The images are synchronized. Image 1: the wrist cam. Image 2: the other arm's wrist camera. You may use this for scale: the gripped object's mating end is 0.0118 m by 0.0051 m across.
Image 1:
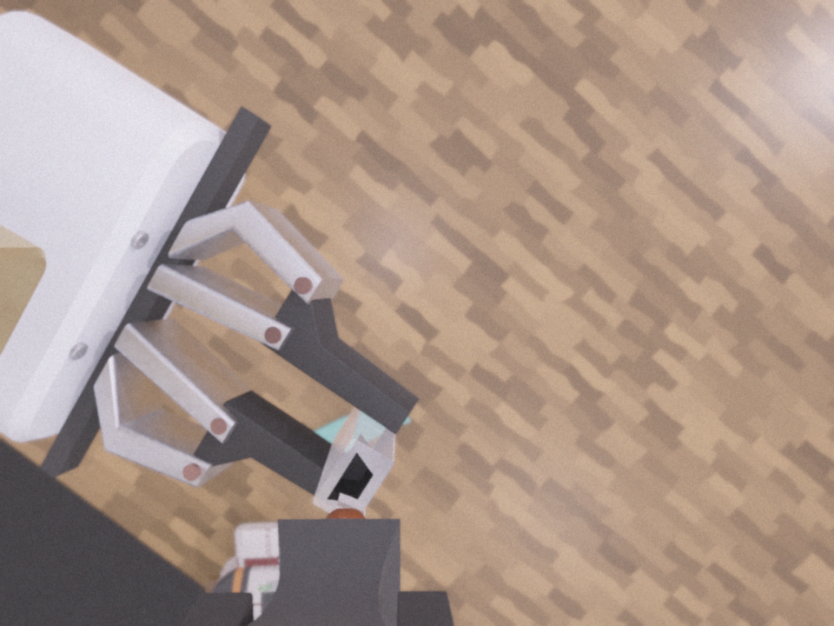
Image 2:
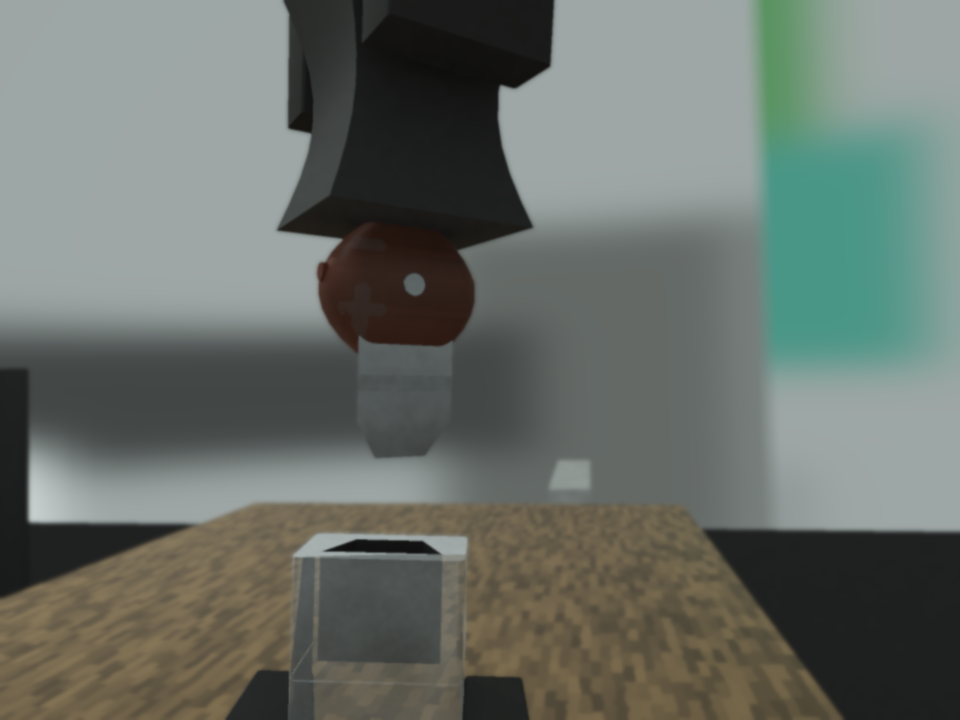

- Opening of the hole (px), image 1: (353, 482)
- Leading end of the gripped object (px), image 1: (355, 510)
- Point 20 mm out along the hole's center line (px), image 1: (343, 527)
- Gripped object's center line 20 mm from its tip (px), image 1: (344, 563)
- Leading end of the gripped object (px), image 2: (395, 455)
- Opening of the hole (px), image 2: (385, 546)
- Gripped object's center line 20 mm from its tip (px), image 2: (399, 286)
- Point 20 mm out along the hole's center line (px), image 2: (390, 371)
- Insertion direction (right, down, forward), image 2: [-0.02, 1.00, -0.03]
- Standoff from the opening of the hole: 10 mm
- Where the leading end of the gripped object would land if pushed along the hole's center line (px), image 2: (393, 542)
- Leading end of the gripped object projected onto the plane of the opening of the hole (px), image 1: (358, 488)
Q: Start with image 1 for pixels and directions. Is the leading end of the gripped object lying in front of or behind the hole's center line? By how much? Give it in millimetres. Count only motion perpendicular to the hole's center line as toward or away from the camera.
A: 1 mm behind
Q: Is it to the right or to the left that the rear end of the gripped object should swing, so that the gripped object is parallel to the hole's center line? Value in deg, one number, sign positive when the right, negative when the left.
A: 0
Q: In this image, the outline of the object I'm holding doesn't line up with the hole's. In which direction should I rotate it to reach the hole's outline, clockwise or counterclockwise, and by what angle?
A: Clockwise, 32°.
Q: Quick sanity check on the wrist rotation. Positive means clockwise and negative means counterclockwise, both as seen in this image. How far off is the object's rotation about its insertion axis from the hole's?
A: -32°
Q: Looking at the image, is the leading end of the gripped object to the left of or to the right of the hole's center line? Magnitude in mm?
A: 2 mm right
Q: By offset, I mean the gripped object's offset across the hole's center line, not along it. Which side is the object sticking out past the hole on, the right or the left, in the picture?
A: right
